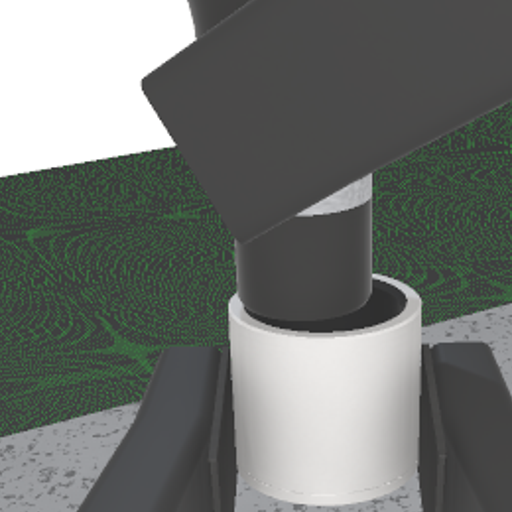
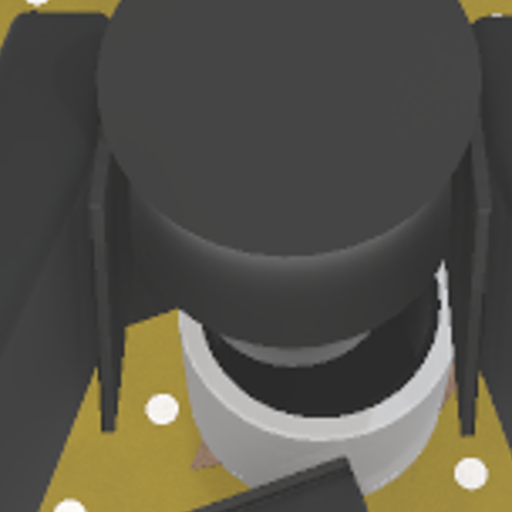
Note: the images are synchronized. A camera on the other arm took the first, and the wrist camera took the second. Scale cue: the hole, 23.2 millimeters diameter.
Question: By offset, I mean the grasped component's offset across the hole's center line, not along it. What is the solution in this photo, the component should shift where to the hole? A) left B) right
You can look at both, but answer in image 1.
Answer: B
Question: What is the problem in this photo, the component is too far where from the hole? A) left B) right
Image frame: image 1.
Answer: A
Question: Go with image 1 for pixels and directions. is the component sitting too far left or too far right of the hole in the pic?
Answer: too far left
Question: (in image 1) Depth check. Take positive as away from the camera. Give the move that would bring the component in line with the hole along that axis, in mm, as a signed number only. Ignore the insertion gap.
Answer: +1.8
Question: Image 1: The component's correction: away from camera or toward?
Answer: Away from the camera.
